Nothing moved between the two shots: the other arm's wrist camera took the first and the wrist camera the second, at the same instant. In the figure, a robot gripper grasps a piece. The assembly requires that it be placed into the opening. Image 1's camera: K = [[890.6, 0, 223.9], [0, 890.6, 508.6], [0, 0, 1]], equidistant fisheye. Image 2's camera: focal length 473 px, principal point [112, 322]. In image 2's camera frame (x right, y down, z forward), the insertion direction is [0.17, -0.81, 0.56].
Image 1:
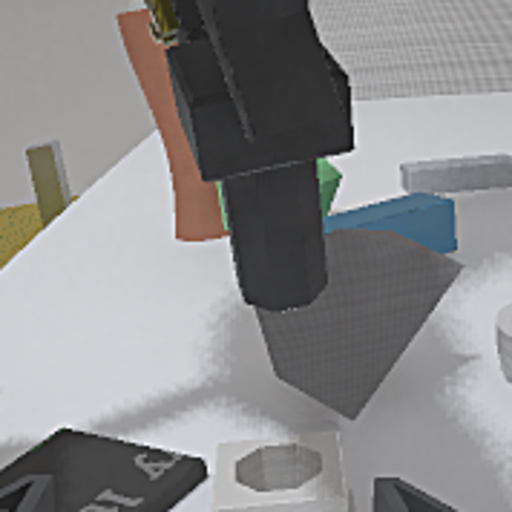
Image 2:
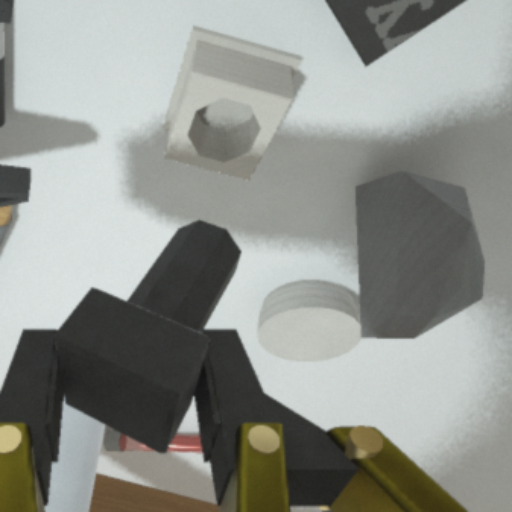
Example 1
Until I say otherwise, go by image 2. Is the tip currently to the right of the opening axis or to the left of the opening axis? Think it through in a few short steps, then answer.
Tip at [207, 248], opening at [223, 132]
Gap along the axis ≈ 38.1 mm
Pushed straight in, it lands at [216, 149]
Its miss has a component of 5.6 px to the left
Scale that way ≈ 3.75 px/mm
Offset = 5.6 / 3.75 = 1.5 mm
=> left
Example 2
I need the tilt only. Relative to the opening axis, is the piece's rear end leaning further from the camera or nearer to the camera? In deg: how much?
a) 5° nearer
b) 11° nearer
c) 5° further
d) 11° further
a
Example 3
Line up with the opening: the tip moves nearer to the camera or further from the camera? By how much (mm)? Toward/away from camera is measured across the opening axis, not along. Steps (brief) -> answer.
Image 2: tip at [207, 248], opening at [223, 132]
Image 1: tip at [282, 284], opening at [278, 466]
Let g be the gap along the axis, d the offset away from image 2's camera, and s the offset to the right in image 2
s ≈ -1.5 mm
In image 2 it looks 25.2 mm out along the axis: 0.55 g + 0.84 d + 0.01 s = 25.2
In image 1 it looks 32.7 mm out along the axis: 0.86 g + 0.12 d + 0.5 s = 32.7
Solving: g = 38.2 mm, d = 5.0 mm
=> nearer, 5.0 mm
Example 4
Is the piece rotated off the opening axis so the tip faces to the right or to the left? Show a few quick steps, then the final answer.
Tip at [207, 248]
30 mm back along its center line: [149, 340]
If it were straight, that would be at [198, 359]
The difference has a component of 49.4 px to the left
At about 5.1 px/mm, that's 49.4 / 5.1 = 9.7 mm
Its rear end leans asin(9.7 / 30) = 19° that way, so its tip points to the right
=> right
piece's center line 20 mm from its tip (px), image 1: [270, 193]
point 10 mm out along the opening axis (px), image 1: [272, 423]
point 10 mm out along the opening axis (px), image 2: [221, 155]
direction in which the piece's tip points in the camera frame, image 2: [0.49, -0.69, 0.53]
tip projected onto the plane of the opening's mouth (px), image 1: [305, 463]
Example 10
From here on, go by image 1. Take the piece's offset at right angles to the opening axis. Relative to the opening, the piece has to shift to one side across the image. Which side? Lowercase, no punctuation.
left
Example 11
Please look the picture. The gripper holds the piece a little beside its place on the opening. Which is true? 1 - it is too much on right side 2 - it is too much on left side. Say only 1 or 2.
1
